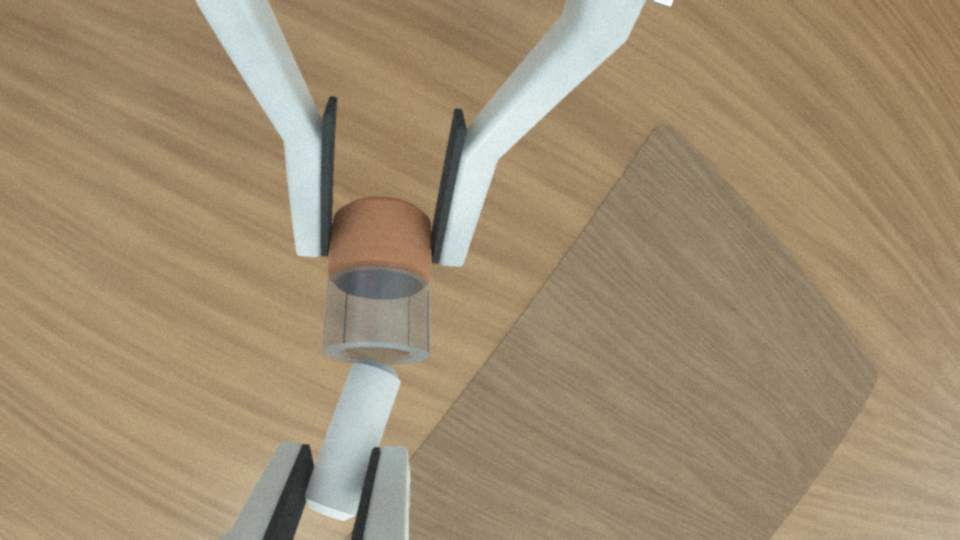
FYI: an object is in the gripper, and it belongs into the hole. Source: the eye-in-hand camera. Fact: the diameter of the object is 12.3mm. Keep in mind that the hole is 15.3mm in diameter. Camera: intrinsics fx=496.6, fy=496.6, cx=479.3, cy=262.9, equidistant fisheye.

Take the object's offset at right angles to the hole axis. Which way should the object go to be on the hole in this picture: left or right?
left

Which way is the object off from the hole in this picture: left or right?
right

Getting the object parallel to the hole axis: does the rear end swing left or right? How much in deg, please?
Right, 18 degrees

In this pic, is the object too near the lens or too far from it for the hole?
Too far

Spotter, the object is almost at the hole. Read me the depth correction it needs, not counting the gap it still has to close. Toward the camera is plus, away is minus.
+7 mm

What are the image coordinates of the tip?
(379,366)

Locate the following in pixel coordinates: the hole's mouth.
(375,354)

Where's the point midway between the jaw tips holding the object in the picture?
(343,460)

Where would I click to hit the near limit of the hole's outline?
(375,347)

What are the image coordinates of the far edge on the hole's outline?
(375,361)

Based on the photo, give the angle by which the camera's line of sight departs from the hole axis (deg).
78 degrees

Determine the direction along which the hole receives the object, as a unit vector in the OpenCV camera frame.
[-0.03, -0.92, 0.38]

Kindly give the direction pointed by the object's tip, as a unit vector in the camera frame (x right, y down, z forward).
[0.27, -0.84, 0.48]

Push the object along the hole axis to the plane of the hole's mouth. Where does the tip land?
(379,360)

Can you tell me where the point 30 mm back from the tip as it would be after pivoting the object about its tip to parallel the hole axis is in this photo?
(378,490)

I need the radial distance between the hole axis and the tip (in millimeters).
7 mm
